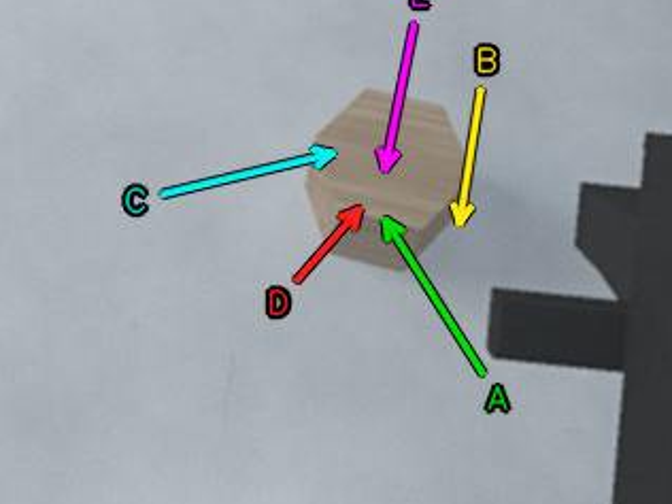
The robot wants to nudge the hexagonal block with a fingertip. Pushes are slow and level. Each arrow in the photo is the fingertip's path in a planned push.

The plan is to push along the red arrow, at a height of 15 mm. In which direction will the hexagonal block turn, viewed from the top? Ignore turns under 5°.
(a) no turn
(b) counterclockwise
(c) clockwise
a
